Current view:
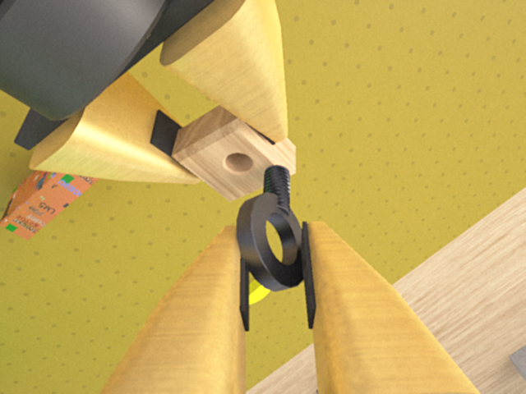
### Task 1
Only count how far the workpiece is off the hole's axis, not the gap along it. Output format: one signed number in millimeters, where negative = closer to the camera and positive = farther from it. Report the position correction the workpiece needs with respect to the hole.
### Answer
-3
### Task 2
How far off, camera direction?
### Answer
3 mm too far from the camera.
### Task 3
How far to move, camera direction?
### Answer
3 mm toward the camera.
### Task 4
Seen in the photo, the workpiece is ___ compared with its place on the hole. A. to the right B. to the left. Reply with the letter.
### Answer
A
